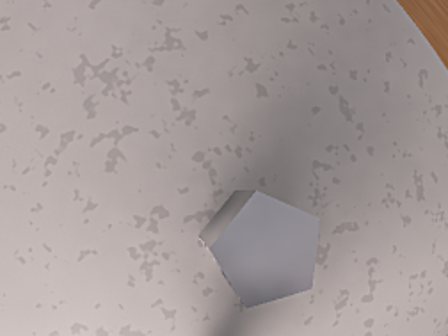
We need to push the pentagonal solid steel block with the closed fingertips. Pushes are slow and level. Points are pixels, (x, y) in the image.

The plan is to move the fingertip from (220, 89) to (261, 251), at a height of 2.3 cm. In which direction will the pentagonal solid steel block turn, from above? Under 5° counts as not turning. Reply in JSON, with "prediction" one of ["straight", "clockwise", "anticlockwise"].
{"prediction": "straight"}
